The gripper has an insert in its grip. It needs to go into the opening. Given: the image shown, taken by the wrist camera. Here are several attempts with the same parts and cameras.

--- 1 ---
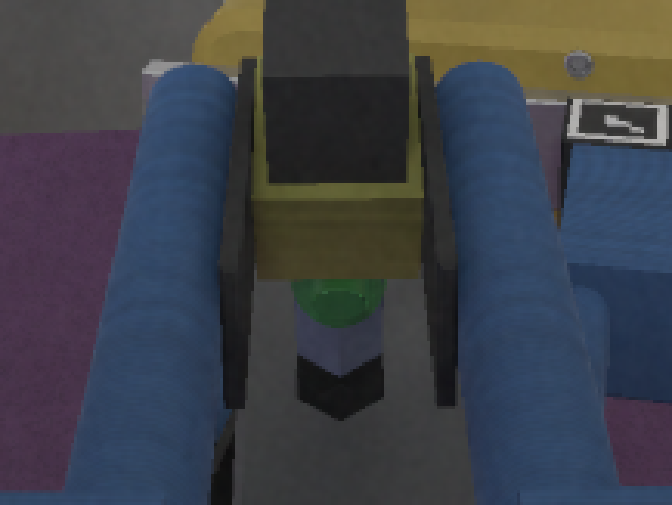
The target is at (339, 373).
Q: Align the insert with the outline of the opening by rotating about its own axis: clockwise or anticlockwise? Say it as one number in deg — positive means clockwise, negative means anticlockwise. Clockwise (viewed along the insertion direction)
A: 0
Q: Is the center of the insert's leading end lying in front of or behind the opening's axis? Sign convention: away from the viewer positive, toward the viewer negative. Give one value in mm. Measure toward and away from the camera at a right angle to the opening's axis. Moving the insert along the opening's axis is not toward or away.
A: 0
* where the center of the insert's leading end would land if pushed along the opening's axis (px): (339, 373)

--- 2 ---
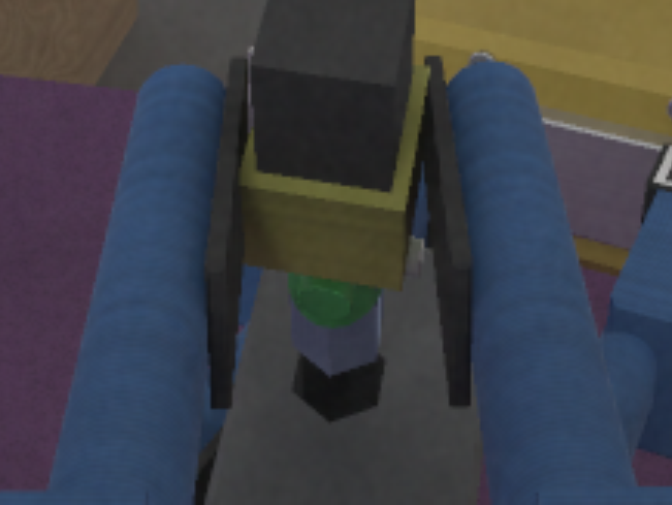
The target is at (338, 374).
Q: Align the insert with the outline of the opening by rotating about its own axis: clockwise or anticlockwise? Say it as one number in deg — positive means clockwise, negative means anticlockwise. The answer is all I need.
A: 0
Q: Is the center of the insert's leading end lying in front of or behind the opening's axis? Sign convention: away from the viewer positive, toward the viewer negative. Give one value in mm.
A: 0
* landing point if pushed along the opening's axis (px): (338, 374)

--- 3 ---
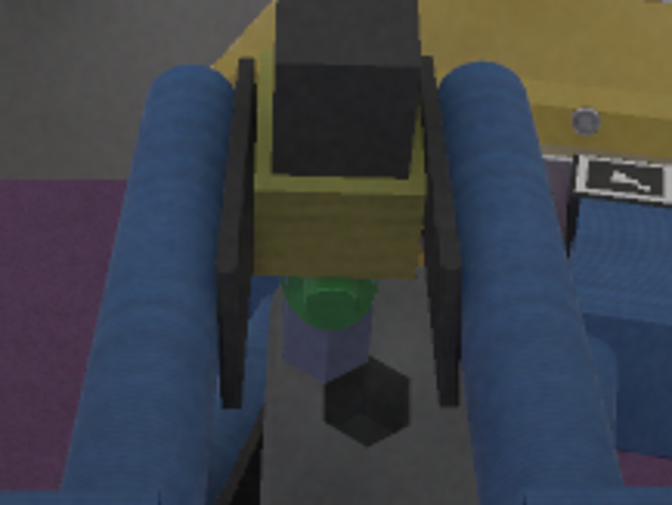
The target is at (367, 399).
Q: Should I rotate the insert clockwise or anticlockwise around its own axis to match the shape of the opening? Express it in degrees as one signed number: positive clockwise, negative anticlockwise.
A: 1
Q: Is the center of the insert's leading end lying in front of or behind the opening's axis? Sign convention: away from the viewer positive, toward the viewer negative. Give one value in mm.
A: -1
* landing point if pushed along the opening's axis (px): (321, 399)

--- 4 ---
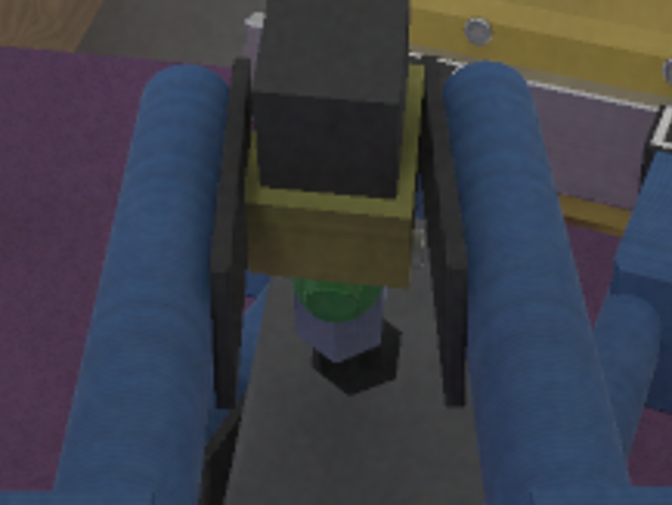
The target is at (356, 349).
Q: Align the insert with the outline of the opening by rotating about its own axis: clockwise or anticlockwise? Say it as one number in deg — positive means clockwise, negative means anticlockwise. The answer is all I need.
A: 2
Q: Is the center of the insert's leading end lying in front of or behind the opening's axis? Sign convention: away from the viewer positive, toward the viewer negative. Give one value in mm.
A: -1
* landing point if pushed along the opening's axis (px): (341, 357)

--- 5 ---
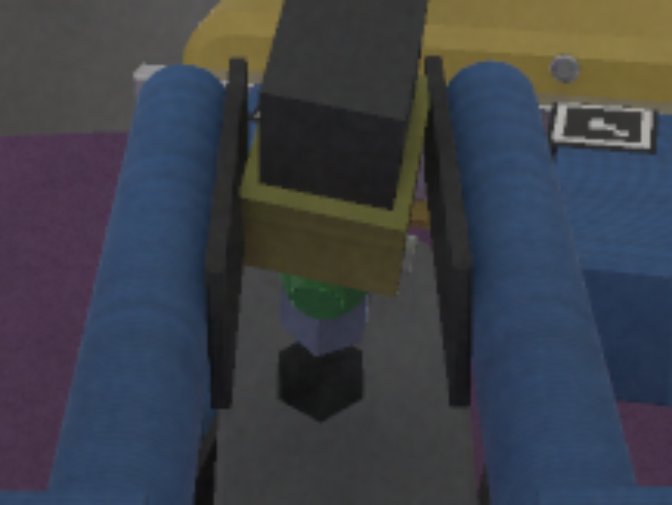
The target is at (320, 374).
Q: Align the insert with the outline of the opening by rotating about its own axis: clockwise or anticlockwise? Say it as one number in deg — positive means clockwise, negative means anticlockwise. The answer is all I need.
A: -12
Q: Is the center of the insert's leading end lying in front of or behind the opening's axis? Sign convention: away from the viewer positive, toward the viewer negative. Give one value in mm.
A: 1
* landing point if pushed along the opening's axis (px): (326, 362)

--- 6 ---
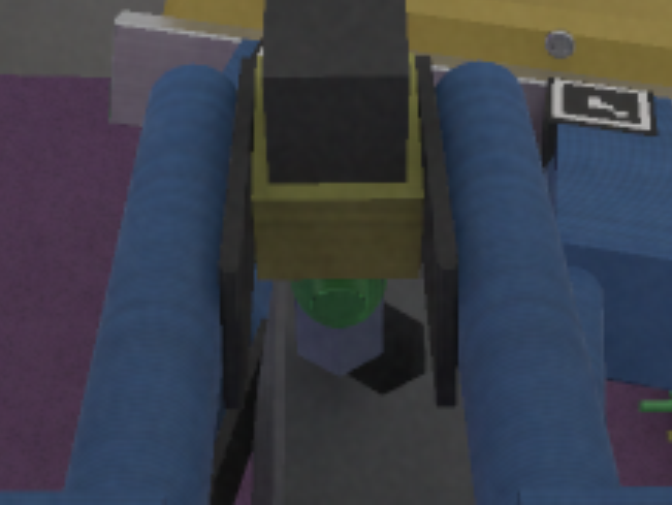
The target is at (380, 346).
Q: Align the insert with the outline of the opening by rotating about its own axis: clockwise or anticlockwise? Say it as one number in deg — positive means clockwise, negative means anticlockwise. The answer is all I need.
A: 0
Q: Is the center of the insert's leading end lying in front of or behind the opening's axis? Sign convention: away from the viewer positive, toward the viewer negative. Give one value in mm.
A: -1
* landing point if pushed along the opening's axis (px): (337, 344)

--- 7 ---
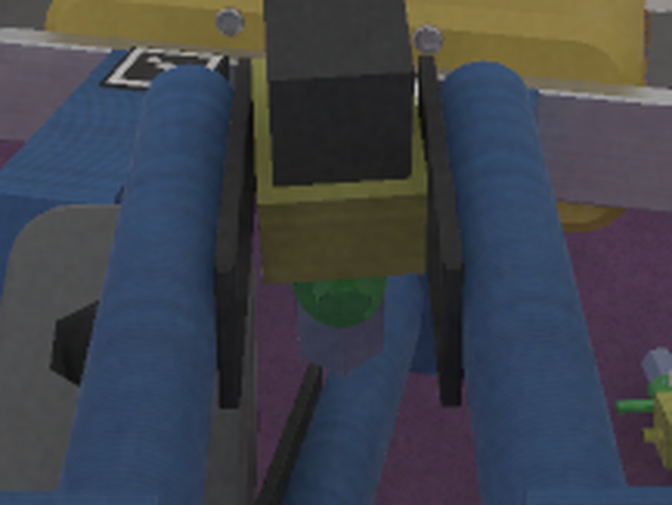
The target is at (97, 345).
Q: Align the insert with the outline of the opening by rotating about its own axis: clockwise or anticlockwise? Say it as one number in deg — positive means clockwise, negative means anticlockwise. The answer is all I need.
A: 4
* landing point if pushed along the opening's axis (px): (338, 345)

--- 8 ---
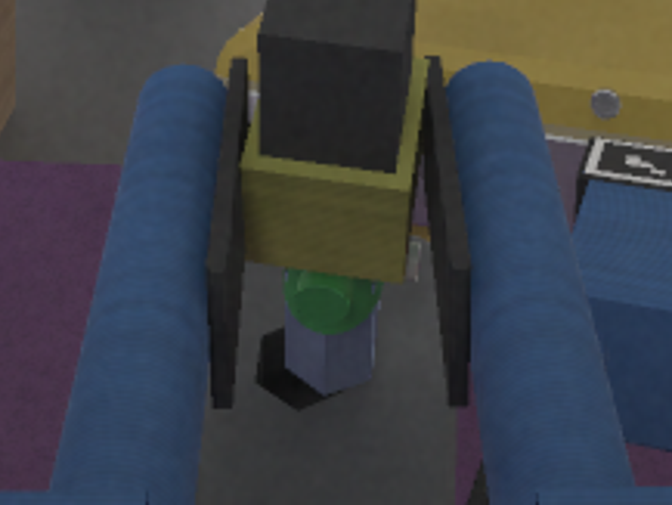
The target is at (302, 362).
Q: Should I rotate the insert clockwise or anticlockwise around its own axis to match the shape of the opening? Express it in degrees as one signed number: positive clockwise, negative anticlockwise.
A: -4
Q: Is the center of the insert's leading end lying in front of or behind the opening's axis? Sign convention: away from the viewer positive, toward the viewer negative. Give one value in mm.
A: -1
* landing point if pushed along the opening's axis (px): (331, 373)
